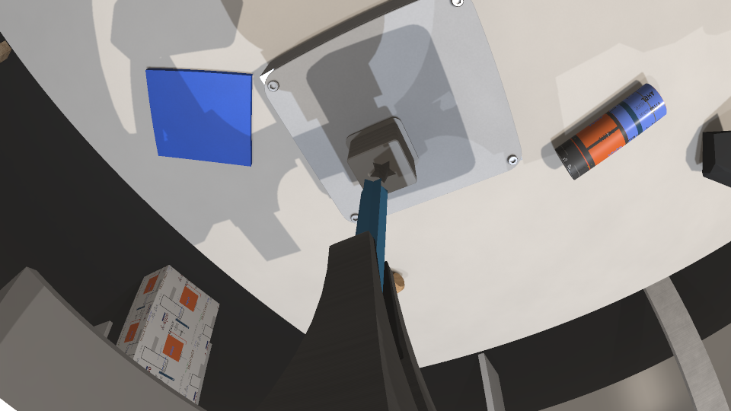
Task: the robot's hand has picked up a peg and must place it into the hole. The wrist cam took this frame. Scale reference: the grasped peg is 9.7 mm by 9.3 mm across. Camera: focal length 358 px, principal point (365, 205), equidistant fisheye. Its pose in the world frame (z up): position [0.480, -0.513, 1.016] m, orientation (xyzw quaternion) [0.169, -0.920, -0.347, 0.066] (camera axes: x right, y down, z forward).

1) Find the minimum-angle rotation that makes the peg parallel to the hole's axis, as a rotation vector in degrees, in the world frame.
[4, 0, 0]

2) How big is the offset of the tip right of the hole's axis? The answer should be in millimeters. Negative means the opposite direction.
-3.0

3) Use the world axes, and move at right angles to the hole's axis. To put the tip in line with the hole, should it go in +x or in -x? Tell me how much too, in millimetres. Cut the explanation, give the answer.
2.3 mm -x

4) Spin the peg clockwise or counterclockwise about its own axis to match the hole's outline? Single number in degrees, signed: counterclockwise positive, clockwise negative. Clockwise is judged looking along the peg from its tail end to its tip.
+2

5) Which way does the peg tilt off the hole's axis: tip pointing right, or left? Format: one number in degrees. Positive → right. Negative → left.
+2

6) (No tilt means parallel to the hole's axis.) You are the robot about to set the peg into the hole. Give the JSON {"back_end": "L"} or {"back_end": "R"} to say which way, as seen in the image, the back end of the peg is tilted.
{"back_end": "L"}

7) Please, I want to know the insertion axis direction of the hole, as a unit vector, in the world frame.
[-0.08, 0.07, -0.99]

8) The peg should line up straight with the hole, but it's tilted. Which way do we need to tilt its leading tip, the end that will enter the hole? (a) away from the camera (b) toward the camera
a

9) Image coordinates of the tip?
(374, 187)

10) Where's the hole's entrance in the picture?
(382, 171)

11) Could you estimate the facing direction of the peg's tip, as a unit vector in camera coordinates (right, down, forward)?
[0.07, -0.63, 0.77]

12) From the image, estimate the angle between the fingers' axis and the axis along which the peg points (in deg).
10

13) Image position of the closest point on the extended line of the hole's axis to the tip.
(382, 184)

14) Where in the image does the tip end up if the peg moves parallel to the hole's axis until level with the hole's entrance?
(374, 174)

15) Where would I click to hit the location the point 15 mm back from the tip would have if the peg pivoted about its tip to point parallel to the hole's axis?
(372, 212)
